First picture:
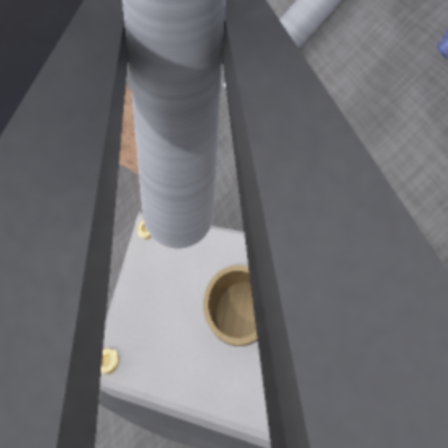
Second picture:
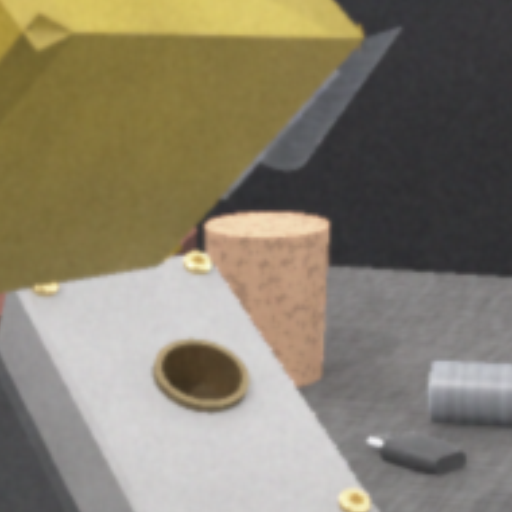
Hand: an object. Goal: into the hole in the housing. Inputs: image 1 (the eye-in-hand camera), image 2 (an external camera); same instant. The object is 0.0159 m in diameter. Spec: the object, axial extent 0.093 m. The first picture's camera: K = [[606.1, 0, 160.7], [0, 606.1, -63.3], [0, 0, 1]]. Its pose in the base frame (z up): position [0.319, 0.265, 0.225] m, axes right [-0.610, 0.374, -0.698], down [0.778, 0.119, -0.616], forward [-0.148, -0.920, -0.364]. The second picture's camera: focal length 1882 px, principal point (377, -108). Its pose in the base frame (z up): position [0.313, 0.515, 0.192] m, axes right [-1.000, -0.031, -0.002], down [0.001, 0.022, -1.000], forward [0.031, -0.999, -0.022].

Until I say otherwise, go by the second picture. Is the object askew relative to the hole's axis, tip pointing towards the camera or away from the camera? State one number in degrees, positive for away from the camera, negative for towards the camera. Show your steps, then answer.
Tip at (272, 139)
10 mm back along its center line: (295, 105)
If it were straight, that would be at (284, 96)
The difference has a component of 3.3 px towards the camera
At about 2.72 px/mm, that's 3.3 / 2.72 = 1.2 mm
Its rear end leans asin(1.2 / 10) = 7° that way, so its tip points away from the camera
=> +7

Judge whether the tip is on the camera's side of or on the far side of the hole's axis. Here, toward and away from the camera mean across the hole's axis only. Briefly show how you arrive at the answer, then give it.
The second picture: tip at (272, 139), hole at (202, 371)
The first picture: tip at (178, 212), hole at (237, 303)
Let g be the gap along the axis, d the offset away from the second picture's camera, and s the offset to the right in the second picture
s ≈ 0.6 mm
In the second picture it looks 45.8 mm out along the axis: 0.77 g + 0.64 d = 45.8
In the first picture it looks 21.1 mm out along the axis: 0.34 g + 0.94 d + 0.06 s = 21.1
Solving: g = 58.4 mm, d = 1.3 mm
=> Far side

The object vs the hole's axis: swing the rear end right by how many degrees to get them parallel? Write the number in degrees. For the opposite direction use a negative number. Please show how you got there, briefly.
Tip at (272, 139)
10 mm back along its center line: (295, 105)
If it were straight, that would be at (284, 96)
The difference has a component of 13.1 px right
At about 5.18 px/mm, that's 13.1 / 5.18 = 2.5 mm
Its rear end leans asin(2.5 / 10) = 14° that way, so its tip points left
=> -14

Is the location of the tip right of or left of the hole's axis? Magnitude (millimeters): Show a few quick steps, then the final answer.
Tip at (272, 139), hole at (202, 371)
Gap along the axis ≈ 58.8 mm
Pushed straight in, it lands at (205, 369)
Its miss has a component of 2.8 px right
Scale that way ≈ 4.8 px/mm
Offset = 2.8 / 4.8 = 0.6 mm
=> Right, 0.6 mm
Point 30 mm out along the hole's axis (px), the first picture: (210, 264)
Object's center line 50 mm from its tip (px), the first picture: (175, 69)
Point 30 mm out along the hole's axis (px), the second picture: (235, 257)
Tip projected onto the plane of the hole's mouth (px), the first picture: (236, 298)
